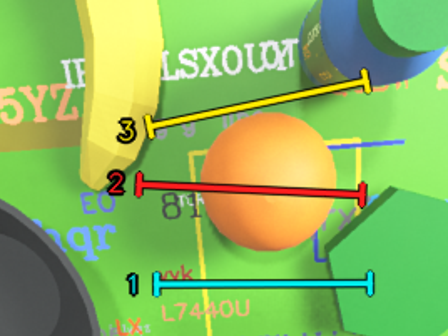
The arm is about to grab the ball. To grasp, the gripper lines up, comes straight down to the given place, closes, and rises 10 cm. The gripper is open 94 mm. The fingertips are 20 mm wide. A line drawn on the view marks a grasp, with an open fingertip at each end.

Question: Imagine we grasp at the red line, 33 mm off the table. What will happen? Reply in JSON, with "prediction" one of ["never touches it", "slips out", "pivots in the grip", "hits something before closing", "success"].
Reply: {"prediction": "success"}
